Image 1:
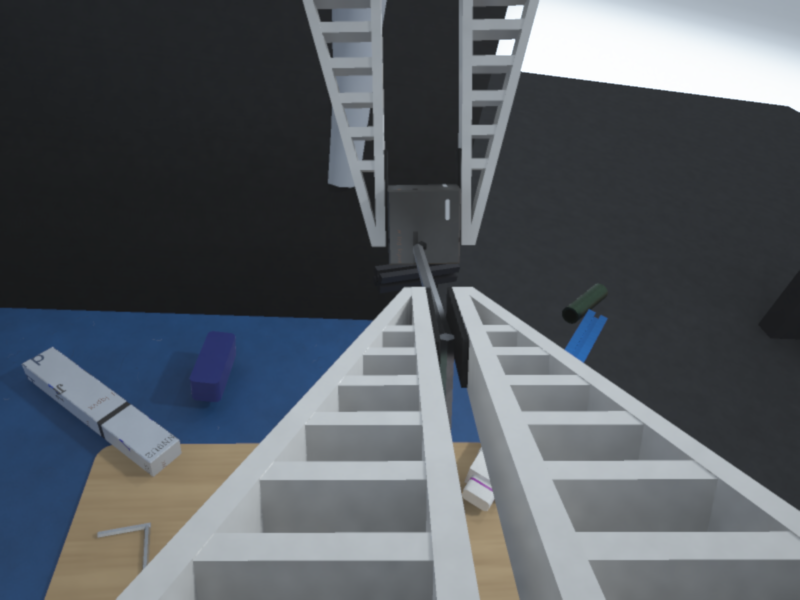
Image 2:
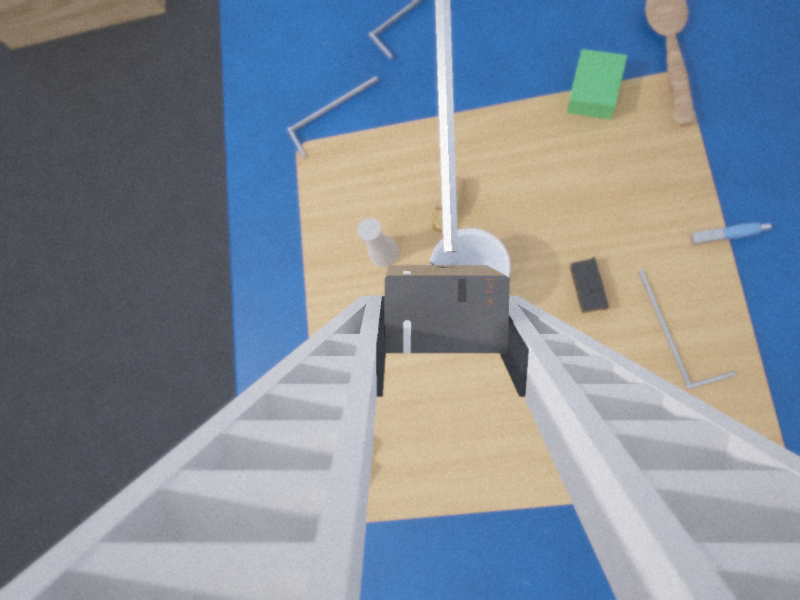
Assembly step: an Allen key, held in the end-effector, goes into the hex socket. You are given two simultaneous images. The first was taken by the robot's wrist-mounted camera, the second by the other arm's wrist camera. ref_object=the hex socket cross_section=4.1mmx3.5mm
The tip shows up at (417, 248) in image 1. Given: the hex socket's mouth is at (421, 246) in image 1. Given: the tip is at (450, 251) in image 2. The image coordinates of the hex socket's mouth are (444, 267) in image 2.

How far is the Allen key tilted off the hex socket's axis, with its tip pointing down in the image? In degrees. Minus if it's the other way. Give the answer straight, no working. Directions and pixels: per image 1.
-2

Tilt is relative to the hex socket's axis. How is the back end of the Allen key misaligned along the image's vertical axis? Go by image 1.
Tilted down

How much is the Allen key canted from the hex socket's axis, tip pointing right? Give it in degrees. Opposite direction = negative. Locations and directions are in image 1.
-3

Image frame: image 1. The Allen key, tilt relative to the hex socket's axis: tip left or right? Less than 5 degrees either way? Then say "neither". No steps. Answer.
neither
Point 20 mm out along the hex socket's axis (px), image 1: (424, 260)
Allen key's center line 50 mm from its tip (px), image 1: (432, 298)
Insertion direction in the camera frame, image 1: [0.00, -0.31, 0.95]
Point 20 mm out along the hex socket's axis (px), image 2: (445, 180)
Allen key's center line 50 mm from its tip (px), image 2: (443, 28)
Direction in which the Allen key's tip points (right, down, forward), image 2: [0.04, 0.99, 0.11]
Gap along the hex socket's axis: 3.6 mm
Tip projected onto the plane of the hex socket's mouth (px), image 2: (450, 267)
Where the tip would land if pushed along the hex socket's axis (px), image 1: (417, 246)

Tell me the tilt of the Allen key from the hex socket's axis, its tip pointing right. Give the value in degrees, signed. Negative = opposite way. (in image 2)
3

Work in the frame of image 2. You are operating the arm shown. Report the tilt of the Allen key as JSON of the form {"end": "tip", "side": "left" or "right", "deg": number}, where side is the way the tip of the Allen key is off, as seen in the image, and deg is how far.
{"end": "tip", "side": "right", "deg": 3}
